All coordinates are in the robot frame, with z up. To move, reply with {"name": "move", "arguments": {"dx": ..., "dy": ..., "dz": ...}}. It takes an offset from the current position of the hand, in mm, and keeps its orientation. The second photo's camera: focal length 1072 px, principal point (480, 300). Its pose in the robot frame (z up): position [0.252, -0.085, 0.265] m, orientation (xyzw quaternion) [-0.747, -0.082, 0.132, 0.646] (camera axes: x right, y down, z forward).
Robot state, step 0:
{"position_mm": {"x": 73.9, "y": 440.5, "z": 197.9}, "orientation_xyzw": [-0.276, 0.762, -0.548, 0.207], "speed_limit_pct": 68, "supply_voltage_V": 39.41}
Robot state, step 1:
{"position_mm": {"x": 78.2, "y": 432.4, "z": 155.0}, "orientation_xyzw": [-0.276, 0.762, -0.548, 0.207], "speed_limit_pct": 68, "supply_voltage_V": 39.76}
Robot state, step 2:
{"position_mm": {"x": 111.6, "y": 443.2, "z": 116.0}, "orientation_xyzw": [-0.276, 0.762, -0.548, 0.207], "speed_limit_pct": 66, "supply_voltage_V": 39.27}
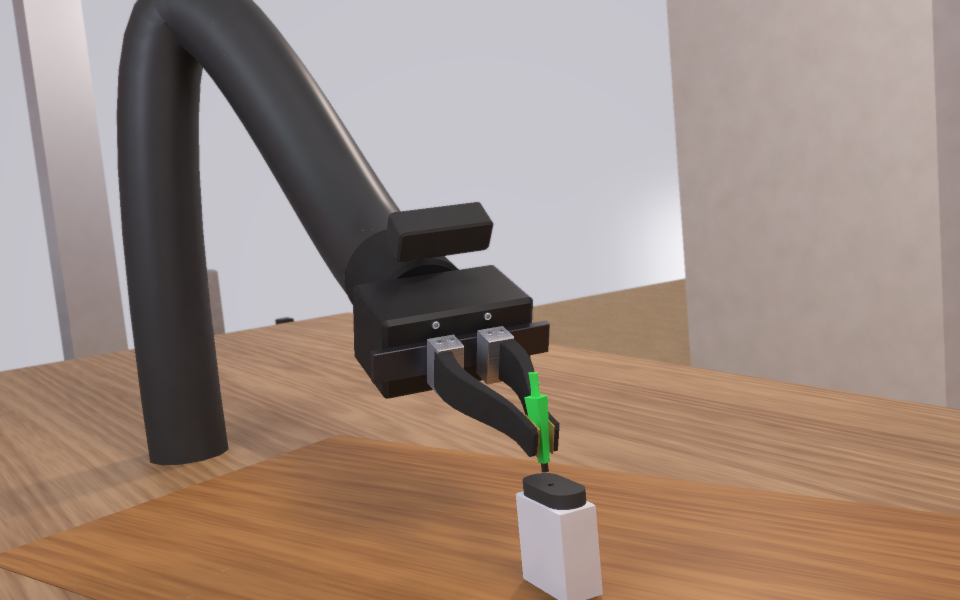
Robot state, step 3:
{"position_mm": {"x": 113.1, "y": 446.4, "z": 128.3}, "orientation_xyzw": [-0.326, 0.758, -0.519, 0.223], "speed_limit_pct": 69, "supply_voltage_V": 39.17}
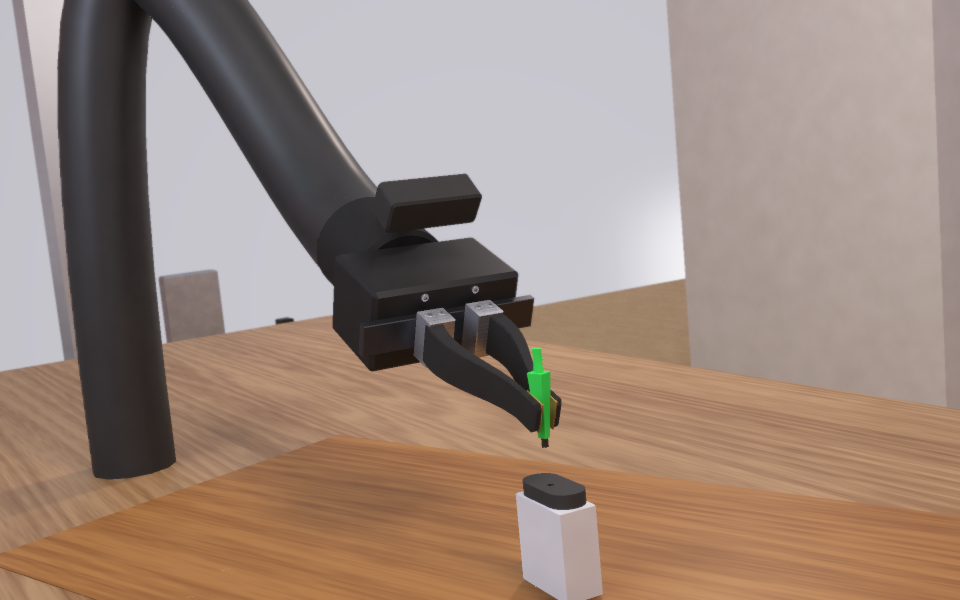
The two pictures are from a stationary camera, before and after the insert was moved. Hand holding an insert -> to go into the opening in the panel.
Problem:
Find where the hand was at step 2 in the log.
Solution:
{"x": 111.6, "y": 443.2, "z": 116.0}
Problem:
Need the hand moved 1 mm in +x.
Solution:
{"name": "move", "arguments": {"dx": 1.0, "dy": 0.0, "dz": 0.0}}
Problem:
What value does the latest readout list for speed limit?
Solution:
69%
